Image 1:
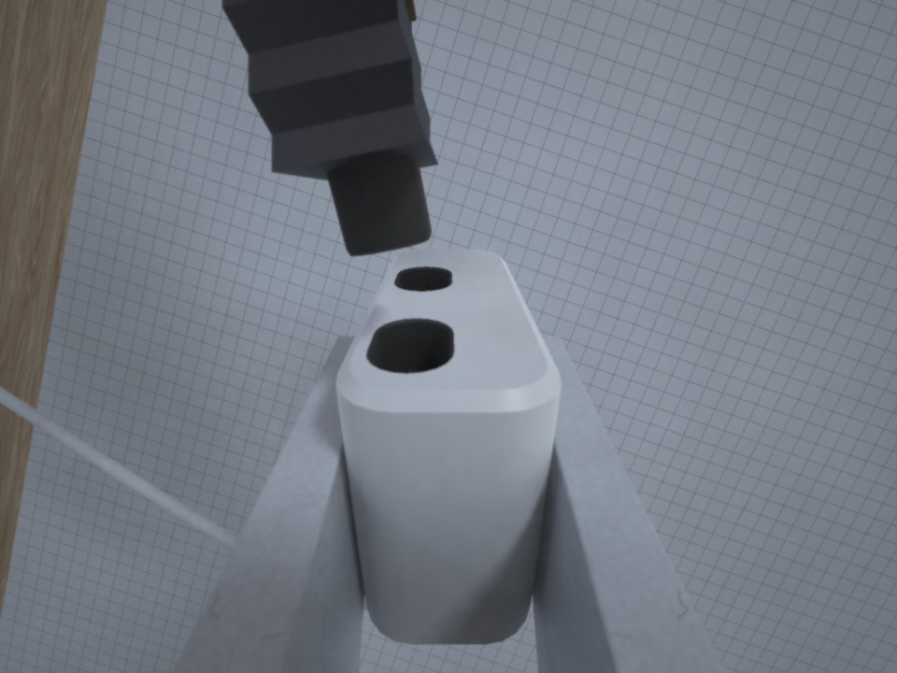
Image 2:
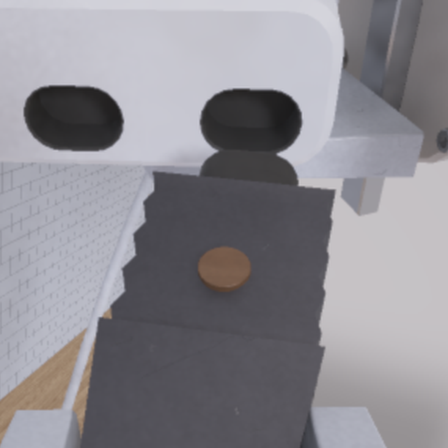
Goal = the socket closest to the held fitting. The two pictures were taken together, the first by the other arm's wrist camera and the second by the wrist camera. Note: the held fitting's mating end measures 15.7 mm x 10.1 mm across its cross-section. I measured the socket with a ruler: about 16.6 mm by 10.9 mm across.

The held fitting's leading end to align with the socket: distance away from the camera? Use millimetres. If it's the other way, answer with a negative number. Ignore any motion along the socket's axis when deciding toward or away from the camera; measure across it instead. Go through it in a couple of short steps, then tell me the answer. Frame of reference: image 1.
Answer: Image 1: tip at (392, 245), socket at (412, 342)
Image 2: tip at (249, 175), socket at (250, 123)
Let g be the gap along the axis, d the offset away from image 1's camera, and s the offset to the right in image 1
s ≈ -1.9 mm
In image 1 it looks 12.4 mm out along the axis: 0.9 g + 0.44 d + 0.01 s = 12.4
In image 2 it looks -0.1 mm across the axis (right is positive): -1.0 d - 0.08 s = -0.1
Solving: g = 13.7 mm, d = 0.3 mm
Answer: -0.3
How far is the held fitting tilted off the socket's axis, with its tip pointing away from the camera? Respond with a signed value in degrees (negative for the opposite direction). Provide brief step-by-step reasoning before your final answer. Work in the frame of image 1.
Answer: If it were straight, the held fitting would be seen about 77° from end-on
It's seen about 86° from end-on
Its back end leans 86 - 77 = 9° farther from the camera, so its tip points closer to the camera
Answer: -9
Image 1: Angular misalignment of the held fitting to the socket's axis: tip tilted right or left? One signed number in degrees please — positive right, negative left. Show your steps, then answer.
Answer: Tip at (392, 245)
20 mm back along its center line: (352, 66)
If it were straight, that would be at (382, 57)
The difference has a component of 31.0 px left
At about 9.28 px/mm, that's 31.0 / 9.28 = 3.3 mm
Its back end leans asin(3.3 / 20) = 9° that way, so its tip points right
Answer: +9
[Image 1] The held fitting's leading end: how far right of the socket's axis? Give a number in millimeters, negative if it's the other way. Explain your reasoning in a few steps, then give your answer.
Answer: Tip at (392, 245), socket at (412, 342)
Gap along the axis ≈ 13.8 mm
Pushed straight in, it lands at (398, 342)
Its miss has a component of 13.7 px left
Scale that way ≈ 7.09 px/mm
Offset = 13.7 / 7.09 = 1.9 mm
Answer: -1.9
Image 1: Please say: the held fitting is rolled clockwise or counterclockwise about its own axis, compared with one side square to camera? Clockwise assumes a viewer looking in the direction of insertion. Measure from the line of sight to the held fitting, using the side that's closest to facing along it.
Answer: clockwise
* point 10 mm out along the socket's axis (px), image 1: (409, 273)
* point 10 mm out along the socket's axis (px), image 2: (250, 152)
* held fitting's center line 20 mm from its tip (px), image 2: (230, 269)
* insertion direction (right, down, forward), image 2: [0.07, -0.72, 0.69]
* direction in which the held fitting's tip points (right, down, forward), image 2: [0.18, -0.83, 0.53]
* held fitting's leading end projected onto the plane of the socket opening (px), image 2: (250, 133)
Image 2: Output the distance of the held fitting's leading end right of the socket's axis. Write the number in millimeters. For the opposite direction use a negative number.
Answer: -0.1
